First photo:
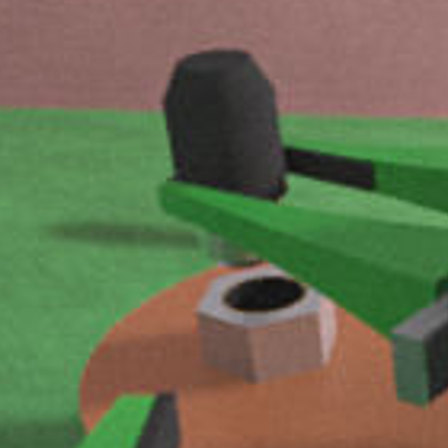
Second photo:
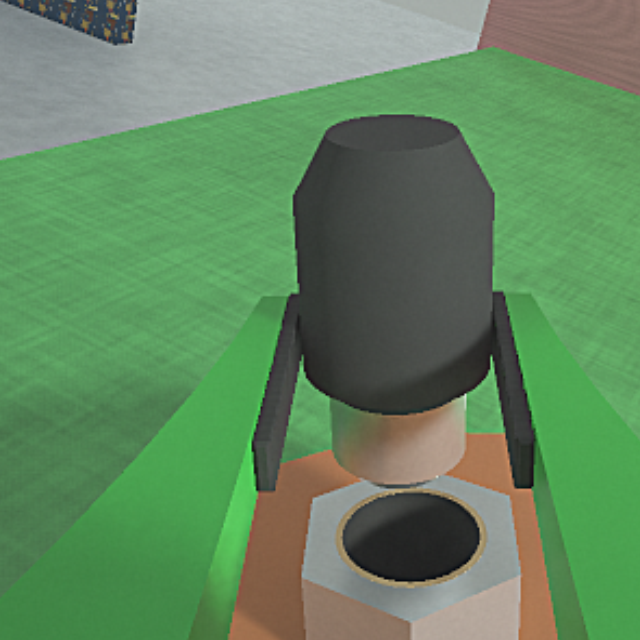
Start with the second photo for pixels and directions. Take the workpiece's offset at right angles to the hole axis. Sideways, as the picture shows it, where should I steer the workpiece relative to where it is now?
Further right

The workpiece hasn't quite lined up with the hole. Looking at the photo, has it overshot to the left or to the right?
It has overshot to the left.

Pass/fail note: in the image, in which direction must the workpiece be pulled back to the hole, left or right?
Right

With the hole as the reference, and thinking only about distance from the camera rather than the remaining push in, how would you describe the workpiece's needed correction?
Closer to the camera
